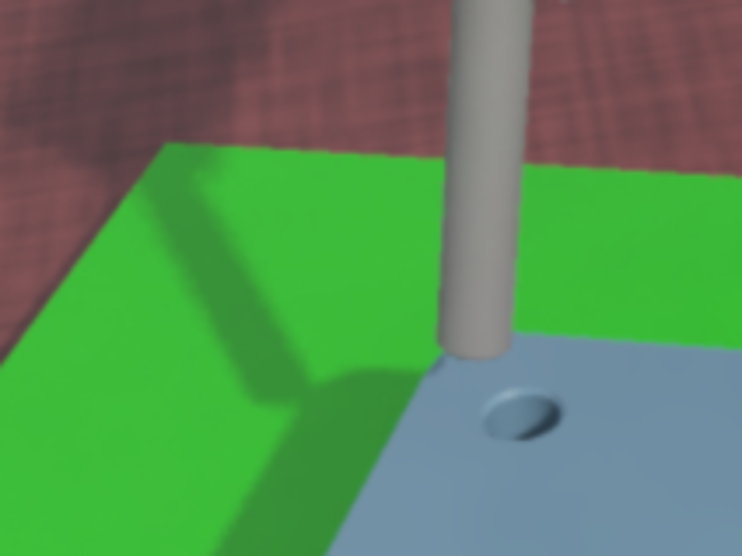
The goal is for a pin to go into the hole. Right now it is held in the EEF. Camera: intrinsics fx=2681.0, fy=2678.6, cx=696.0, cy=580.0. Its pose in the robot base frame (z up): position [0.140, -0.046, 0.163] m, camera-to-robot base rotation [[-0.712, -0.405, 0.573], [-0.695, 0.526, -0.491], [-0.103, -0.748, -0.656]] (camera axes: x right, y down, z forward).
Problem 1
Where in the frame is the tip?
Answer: (473, 347)
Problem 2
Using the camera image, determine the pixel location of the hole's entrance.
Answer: (522, 413)
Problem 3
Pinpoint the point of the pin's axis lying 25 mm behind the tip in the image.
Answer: (490, 43)
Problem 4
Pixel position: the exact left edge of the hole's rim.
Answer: (484, 420)
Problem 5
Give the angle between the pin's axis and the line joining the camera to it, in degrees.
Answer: 65.4°
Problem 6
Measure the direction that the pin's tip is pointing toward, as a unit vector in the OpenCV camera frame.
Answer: [-0.09, 0.87, 0.49]
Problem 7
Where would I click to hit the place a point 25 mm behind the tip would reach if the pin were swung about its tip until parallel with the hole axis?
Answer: (419, 73)
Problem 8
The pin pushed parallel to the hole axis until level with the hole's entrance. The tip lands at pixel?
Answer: (491, 440)
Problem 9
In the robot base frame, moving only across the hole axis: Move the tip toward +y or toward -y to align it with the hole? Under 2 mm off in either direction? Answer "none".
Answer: -y
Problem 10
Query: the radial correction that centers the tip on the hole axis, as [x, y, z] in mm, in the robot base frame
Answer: [0.6, -4.0, 0.0]
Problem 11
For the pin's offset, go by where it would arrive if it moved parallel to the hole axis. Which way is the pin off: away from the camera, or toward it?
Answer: toward
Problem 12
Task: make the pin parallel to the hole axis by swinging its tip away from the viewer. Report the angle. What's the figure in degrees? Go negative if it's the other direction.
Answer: 10.1
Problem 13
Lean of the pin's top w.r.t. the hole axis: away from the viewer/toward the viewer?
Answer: Away
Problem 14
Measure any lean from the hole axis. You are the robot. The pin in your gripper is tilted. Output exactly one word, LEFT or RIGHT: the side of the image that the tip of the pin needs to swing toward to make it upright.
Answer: RIGHT
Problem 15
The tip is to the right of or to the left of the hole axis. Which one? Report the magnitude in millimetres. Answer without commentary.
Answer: Left, 2.9 mm
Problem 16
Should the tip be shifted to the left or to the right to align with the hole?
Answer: Right
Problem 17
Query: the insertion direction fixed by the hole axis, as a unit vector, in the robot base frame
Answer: [0.00, 0.00, -1.00]
